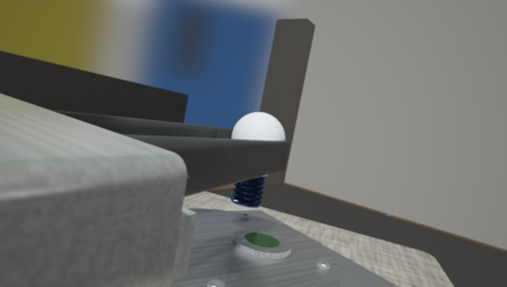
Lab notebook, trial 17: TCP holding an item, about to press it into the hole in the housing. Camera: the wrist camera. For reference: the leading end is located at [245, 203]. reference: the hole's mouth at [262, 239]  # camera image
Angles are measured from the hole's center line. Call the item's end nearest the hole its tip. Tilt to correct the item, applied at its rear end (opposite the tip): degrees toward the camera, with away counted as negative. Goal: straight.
3.2°

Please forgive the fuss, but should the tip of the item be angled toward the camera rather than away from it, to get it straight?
No

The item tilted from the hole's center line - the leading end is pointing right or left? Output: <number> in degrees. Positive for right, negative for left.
-0.4

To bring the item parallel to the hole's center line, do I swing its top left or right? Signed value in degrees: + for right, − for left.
-0.4

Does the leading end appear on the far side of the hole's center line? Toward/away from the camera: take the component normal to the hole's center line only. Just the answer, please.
yes

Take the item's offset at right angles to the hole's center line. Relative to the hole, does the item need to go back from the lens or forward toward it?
Forward toward the lens, 14.1 mm.

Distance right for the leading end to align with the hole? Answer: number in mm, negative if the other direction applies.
12.1

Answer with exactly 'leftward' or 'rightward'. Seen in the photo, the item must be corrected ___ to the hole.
rightward

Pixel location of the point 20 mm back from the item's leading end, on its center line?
[252, 167]

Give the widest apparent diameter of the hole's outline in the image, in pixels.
36 px

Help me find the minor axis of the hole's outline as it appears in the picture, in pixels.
13 px

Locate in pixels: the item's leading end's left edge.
[231, 200]

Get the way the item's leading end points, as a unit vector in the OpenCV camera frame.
[-0.20, 0.98, 0.02]

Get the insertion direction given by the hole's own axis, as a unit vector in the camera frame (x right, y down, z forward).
[-0.19, 0.98, 0.07]

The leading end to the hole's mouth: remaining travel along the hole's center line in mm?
12.4 mm

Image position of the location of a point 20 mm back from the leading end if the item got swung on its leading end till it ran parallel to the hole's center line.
[252, 167]

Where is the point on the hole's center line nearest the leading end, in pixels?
[266, 215]

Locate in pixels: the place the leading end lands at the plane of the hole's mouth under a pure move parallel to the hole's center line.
[241, 225]

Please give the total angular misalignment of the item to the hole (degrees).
3.2°
